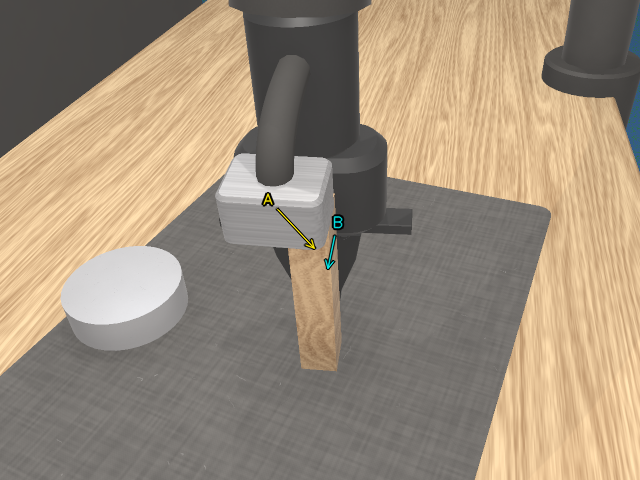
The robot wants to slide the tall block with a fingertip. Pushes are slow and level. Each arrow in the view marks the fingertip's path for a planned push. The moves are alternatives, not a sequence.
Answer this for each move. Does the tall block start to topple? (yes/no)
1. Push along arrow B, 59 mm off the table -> yes
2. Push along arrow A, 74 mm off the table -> yes
